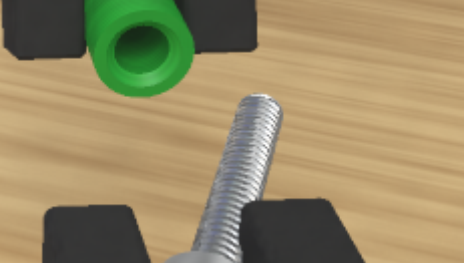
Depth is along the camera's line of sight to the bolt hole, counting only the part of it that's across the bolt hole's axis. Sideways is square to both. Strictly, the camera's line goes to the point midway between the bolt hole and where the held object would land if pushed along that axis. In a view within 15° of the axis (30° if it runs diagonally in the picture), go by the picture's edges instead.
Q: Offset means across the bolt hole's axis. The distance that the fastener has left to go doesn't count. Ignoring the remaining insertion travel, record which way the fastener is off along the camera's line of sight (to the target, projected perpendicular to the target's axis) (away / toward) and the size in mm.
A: Away, 9.8 mm

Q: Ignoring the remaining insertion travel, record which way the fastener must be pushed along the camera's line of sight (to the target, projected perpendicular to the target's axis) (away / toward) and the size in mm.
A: Toward, 9.8 mm

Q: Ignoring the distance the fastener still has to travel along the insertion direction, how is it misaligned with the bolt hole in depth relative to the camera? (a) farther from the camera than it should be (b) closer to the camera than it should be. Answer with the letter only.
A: a

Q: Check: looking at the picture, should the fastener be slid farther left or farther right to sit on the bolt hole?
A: Farther left

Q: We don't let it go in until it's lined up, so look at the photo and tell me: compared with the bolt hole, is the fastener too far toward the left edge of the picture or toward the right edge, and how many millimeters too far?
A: Toward the right edge, 8.5 mm

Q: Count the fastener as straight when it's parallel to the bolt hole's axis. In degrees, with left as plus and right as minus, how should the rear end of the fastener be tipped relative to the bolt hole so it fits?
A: -21°
